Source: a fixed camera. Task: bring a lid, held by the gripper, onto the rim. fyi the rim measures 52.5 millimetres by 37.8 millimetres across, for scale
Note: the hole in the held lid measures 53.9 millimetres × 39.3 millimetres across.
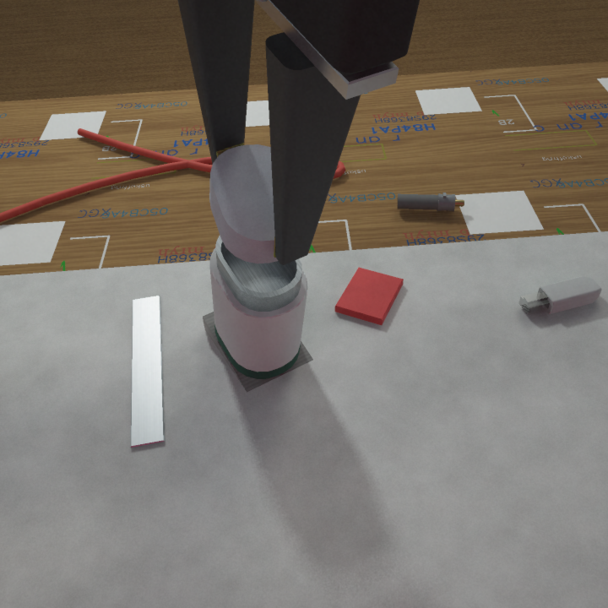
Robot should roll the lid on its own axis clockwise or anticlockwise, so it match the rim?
anticlockwise
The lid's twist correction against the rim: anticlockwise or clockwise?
The twist correction is anticlockwise.
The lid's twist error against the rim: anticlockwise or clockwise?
The twist error is clockwise.
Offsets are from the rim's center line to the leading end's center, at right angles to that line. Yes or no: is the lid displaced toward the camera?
No
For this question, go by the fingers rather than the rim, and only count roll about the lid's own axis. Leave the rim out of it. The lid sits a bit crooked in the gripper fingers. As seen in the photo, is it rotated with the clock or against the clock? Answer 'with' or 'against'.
with
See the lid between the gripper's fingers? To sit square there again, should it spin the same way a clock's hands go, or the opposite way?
It should spin the opposite way to a clock's hands, by 11°.
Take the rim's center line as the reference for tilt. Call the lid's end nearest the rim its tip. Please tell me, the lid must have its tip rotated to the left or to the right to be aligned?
To the right.
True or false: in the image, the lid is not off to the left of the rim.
False
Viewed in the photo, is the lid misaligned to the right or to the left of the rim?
Left
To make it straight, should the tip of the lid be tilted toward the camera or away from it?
The tip should be tilted 6° toward the camera.
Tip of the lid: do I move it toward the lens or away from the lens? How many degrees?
Toward the lens, 6°
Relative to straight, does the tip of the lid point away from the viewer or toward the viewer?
away
